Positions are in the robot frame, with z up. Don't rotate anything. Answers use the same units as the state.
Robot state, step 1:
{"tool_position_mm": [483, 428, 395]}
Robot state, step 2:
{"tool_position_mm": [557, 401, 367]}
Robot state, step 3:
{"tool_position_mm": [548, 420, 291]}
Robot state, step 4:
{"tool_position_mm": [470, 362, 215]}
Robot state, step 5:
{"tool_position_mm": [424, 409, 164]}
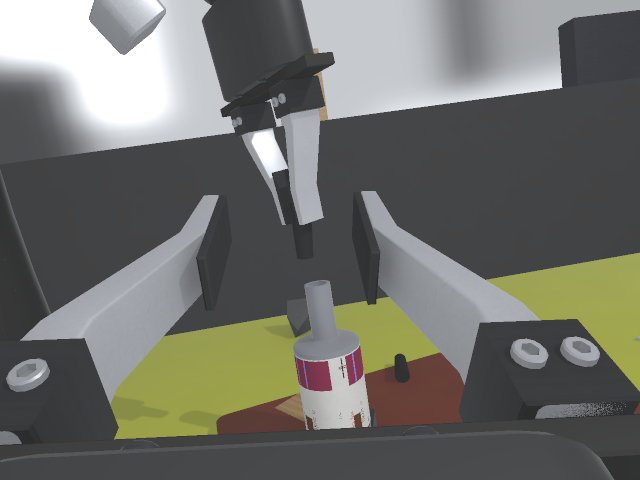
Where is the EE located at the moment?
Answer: [424, 409, 164]

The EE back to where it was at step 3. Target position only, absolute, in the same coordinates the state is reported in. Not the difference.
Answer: [548, 420, 291]
